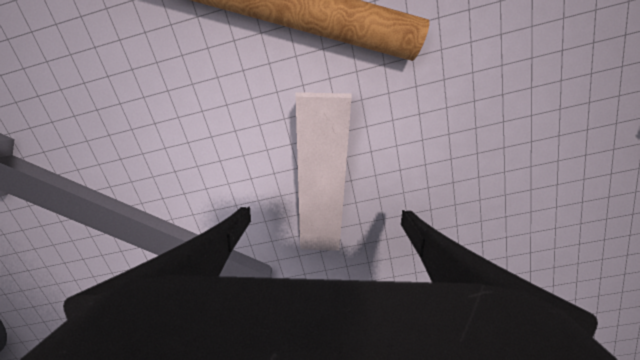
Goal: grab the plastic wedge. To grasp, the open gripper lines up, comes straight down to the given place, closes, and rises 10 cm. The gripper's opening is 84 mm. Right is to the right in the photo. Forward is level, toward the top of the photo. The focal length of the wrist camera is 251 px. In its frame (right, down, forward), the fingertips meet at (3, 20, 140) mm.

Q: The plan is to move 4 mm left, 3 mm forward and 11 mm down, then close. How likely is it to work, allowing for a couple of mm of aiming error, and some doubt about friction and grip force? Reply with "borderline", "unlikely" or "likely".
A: unlikely

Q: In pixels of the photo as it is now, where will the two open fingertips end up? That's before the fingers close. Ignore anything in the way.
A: (248, 201) and (389, 204)

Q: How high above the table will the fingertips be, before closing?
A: 19 mm
